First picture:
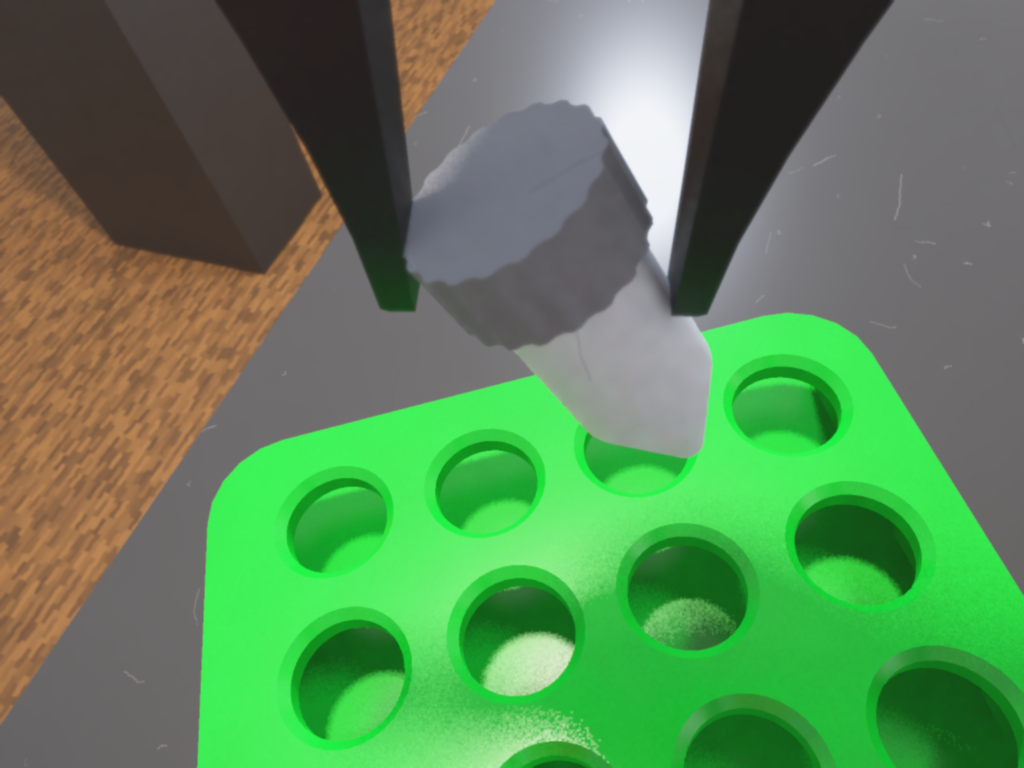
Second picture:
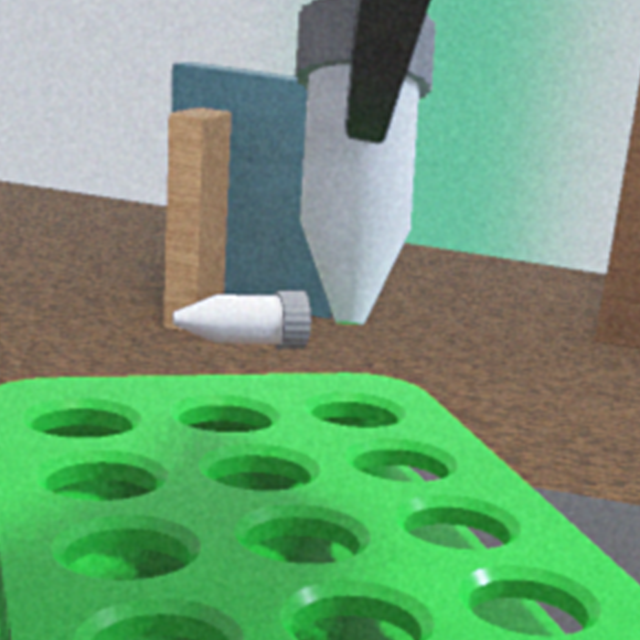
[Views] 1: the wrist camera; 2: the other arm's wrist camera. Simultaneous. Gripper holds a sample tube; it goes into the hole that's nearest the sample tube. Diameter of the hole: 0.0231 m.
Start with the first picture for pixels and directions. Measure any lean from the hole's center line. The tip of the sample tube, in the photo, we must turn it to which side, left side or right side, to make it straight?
left
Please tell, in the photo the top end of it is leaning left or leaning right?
left
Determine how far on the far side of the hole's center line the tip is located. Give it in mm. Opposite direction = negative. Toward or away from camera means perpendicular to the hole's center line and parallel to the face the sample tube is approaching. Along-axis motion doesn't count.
5.7
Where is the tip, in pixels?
[687, 443]
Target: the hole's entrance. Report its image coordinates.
[686, 587]
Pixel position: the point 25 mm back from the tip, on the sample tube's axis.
[619, 352]
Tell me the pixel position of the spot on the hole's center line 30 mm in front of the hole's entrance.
[690, 517]
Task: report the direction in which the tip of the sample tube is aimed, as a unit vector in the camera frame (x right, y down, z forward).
[0.51, 0.53, 0.68]
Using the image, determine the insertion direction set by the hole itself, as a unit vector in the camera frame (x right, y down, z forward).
[0.16, 0.58, 0.80]
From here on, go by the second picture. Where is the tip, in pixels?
[349, 323]
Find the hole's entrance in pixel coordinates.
[303, 532]
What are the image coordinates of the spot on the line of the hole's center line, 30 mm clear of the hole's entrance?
[313, 390]
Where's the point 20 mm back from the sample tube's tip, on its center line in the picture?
[355, 215]
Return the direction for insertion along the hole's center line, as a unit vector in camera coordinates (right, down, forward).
[-0.12, 0.91, 0.39]
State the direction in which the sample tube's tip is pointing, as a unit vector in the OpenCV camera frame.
[-0.06, 1.00, 0.03]
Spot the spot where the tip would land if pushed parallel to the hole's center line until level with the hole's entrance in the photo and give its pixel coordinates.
[331, 533]
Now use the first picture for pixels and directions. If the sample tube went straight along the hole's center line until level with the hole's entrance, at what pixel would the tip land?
[682, 559]
